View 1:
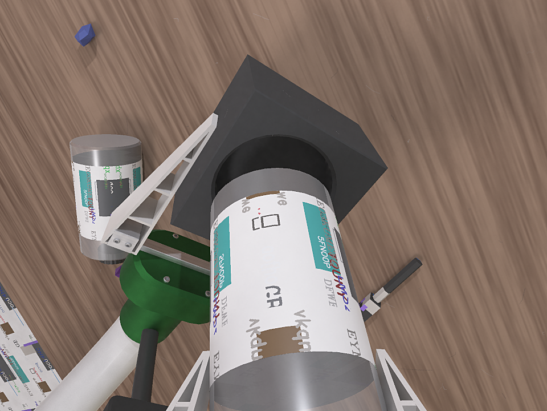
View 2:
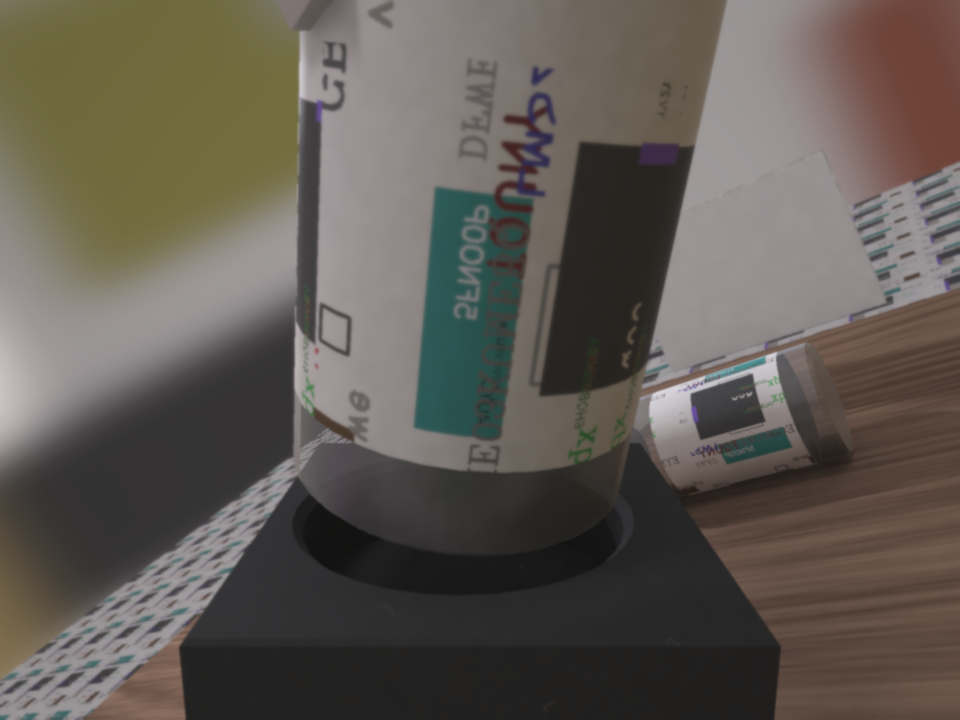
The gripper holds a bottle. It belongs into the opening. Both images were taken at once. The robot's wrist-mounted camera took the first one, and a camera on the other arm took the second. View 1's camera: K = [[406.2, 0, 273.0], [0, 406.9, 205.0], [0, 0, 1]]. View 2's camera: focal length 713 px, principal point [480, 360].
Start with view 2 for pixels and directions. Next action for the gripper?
Tilt the bottle's back end 6° to the left and 11° further from the camera, pivoting on its leading end. Shift the bottle 1.1 mm to the right and 4.5 mm further from the camera. Then push it straight in.
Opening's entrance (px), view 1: [274, 192]
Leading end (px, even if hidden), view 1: [271, 210]
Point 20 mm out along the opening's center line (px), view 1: [278, 213]
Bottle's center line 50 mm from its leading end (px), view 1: [281, 291]
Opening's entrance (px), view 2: [463, 507]
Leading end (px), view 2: [458, 460]
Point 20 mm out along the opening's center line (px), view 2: [463, 416]
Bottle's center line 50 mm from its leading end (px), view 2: [487, 213]
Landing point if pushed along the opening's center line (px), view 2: [458, 516]
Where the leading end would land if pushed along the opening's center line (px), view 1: [268, 197]
